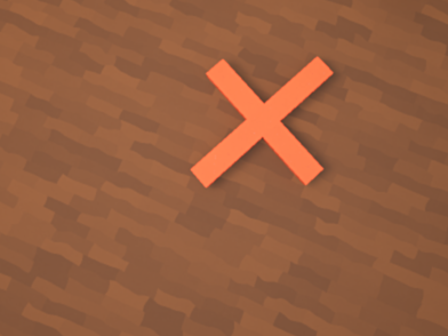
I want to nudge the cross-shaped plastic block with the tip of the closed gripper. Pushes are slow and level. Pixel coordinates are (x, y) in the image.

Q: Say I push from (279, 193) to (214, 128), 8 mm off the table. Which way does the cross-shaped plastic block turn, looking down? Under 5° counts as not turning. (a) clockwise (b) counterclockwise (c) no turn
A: a
